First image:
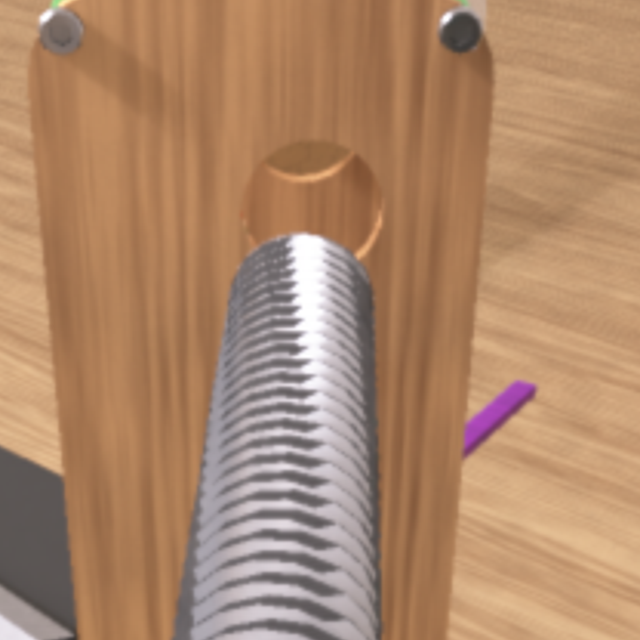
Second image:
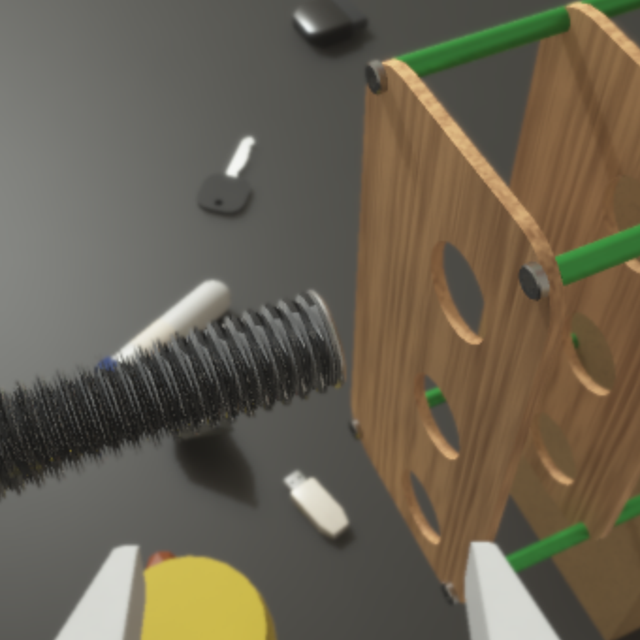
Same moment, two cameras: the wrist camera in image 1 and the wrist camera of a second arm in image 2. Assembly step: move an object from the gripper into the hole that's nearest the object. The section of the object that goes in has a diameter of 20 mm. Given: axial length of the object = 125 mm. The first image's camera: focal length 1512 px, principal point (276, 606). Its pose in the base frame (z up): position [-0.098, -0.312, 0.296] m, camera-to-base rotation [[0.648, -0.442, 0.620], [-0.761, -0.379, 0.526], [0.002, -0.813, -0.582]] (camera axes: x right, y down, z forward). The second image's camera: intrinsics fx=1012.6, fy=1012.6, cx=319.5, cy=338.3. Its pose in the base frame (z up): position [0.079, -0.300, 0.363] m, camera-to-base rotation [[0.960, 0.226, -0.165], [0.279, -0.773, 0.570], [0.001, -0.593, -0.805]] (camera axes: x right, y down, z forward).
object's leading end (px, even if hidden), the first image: (301, 299)
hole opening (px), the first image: (312, 210)
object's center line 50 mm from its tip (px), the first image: (288, 493)
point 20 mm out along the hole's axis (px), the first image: (317, 264)
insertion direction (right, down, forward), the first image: [-0.02, -0.58, 0.81]
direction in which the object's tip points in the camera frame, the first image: [0.04, -0.58, 0.81]
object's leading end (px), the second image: (328, 338)
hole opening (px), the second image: (457, 293)
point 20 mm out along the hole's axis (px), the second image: (364, 328)
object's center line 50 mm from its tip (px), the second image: (65, 422)
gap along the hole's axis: 26.3 mm
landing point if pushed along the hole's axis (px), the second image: (450, 291)
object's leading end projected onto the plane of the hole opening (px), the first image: (295, 225)
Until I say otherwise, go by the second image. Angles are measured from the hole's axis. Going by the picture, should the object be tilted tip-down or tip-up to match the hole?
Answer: tip-up
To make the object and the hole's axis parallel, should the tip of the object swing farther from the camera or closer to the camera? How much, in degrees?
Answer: farther, 2°
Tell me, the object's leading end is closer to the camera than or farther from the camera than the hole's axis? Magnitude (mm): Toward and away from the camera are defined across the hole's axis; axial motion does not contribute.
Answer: farther, 3.3 mm
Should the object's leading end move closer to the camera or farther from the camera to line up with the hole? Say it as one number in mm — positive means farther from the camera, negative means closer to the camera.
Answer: -3.3
